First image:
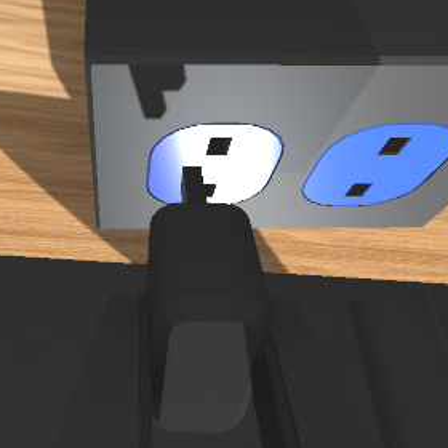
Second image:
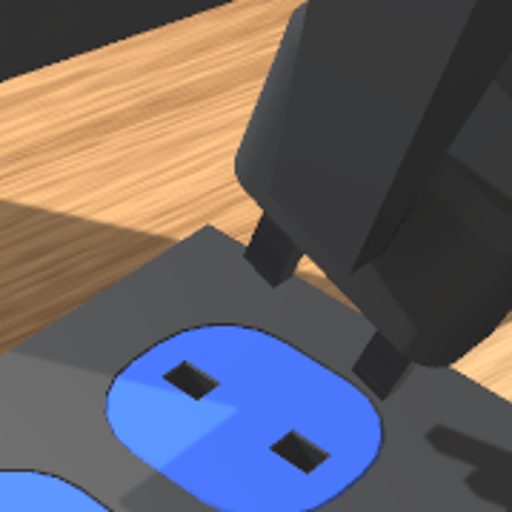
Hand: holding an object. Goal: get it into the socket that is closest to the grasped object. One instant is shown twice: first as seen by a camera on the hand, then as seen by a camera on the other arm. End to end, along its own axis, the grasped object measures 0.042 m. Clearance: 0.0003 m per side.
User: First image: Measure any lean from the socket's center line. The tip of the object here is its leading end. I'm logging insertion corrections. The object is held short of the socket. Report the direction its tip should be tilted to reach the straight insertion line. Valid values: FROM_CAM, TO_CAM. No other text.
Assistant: TO_CAM

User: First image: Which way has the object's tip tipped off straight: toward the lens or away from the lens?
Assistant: Away from the lens, by 21°.

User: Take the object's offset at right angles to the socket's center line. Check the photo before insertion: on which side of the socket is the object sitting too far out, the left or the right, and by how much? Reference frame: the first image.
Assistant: The left, 7.3 mm

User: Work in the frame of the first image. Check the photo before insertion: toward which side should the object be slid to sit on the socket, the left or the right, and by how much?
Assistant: The right, 7.3 mm

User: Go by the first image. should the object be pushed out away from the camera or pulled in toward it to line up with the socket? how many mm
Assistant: pushed out away from the camera, 7.9 mm

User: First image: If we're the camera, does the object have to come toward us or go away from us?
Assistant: away from us

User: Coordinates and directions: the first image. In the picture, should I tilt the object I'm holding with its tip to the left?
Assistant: No

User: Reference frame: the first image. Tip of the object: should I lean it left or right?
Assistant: Right.
